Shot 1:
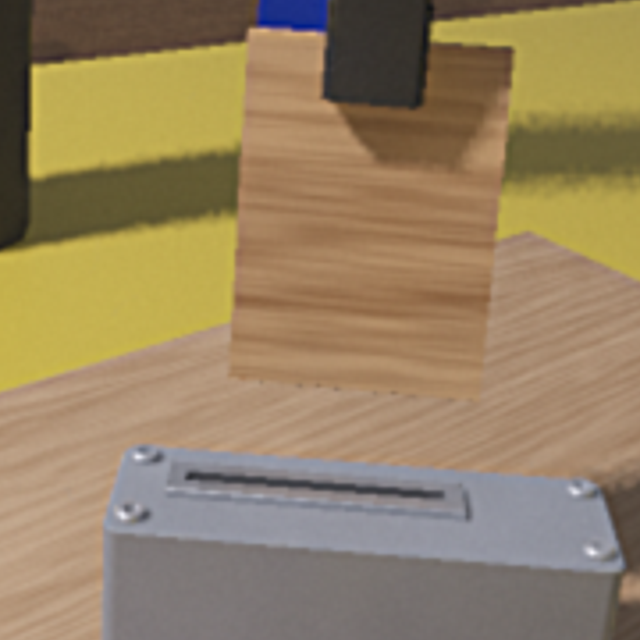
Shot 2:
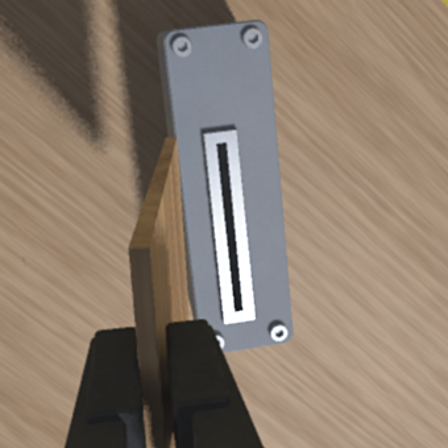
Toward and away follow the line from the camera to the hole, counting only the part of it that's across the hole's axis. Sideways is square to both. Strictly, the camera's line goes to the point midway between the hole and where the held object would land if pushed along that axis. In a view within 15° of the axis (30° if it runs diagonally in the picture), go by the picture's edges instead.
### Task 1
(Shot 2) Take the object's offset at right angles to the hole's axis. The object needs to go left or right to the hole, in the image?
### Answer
Right
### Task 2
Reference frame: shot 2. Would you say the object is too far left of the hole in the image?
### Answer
Yes
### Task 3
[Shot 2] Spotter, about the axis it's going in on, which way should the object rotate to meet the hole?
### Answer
Counterclockwise
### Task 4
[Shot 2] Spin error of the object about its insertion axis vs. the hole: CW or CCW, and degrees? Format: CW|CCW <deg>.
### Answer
CW 3
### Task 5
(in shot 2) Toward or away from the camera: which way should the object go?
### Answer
Away from the camera
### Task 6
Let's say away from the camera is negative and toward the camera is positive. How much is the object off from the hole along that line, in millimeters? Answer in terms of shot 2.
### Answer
+11.4 mm
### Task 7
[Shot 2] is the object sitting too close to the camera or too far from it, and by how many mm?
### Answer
too close to the camera, 11.4 mm
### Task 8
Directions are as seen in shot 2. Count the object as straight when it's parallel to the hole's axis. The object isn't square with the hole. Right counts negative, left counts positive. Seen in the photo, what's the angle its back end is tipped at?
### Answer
8°
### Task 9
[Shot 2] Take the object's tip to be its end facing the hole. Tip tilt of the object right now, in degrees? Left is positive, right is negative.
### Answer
-8°
